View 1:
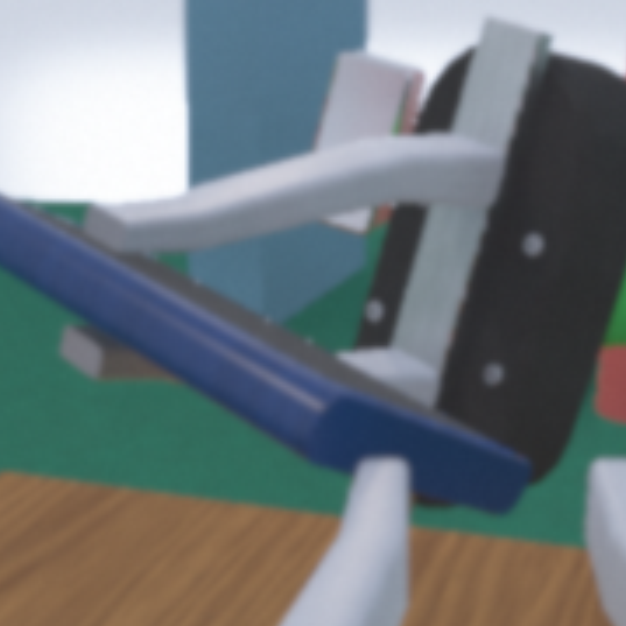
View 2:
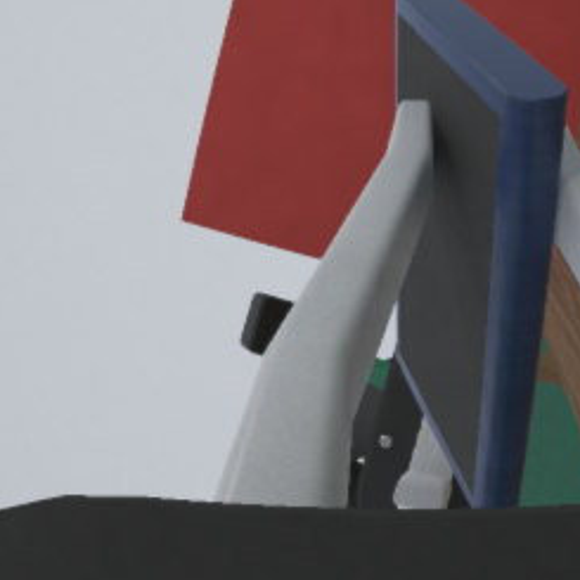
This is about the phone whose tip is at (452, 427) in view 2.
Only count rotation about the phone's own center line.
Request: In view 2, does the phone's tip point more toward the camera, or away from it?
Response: Away
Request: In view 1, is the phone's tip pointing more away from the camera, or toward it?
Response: Toward
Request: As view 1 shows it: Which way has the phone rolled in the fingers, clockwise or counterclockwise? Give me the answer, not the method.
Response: Clockwise
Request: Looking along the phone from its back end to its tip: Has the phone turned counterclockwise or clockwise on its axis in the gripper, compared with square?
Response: Counterclockwise
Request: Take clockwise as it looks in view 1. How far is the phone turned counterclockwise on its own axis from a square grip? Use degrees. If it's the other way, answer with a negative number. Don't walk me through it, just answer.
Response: -19
